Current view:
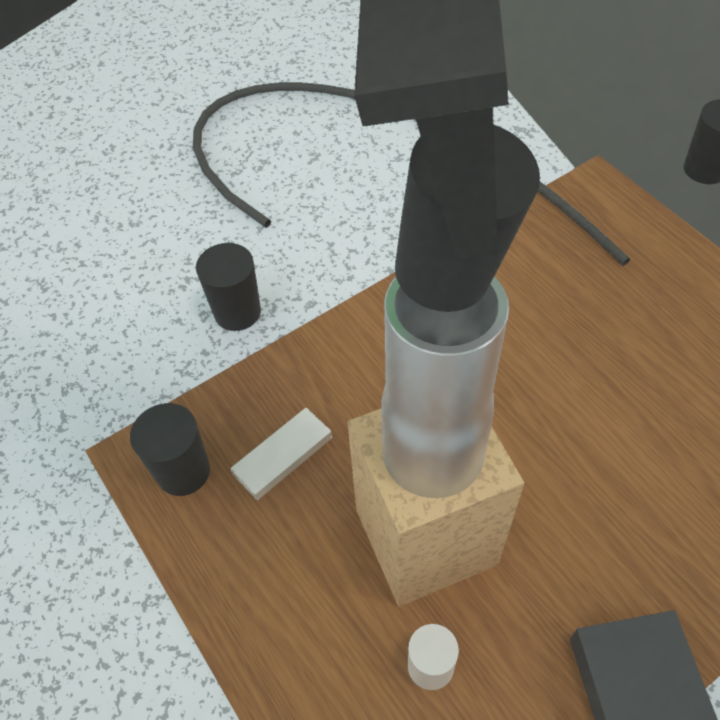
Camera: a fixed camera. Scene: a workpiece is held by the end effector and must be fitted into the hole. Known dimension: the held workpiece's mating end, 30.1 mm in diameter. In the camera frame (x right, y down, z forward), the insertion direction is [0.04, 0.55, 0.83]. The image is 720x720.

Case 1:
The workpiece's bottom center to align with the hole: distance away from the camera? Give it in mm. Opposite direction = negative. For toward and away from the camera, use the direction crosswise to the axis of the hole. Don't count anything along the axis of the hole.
-4.6
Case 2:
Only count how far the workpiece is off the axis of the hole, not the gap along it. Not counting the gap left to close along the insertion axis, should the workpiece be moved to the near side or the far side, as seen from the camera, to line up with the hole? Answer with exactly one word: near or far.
near
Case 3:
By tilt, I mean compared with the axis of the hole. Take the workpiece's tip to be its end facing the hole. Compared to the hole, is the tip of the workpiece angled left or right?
Left.
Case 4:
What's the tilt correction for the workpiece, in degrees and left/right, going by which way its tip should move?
8° right
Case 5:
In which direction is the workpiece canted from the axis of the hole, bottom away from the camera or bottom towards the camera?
Away
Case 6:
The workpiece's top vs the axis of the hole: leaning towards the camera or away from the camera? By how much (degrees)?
Towards, 4°
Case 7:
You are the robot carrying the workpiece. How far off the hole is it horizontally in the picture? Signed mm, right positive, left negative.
-1.9 mm
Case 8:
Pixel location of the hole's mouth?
[446, 303]
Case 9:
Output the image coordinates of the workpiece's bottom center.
[442, 270]
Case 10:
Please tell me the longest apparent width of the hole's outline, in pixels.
104 px
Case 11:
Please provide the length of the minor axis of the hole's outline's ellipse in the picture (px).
81 px
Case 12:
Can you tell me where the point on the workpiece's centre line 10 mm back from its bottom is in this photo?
[449, 250]
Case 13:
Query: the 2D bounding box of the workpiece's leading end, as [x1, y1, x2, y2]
[394, 232, 489, 311]
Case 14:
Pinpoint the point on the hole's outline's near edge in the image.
[443, 345]
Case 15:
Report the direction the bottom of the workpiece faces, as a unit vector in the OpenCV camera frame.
[-0.09, 0.47, 0.88]
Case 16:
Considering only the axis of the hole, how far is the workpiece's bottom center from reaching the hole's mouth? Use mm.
9.2 mm
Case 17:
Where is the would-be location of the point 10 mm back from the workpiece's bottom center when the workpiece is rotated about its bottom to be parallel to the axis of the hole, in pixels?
[444, 247]
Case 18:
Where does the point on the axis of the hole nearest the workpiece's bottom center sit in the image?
[448, 283]
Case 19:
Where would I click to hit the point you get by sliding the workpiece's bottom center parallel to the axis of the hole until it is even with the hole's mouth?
[441, 290]
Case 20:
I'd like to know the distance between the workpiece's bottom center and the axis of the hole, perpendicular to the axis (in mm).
5.0 mm
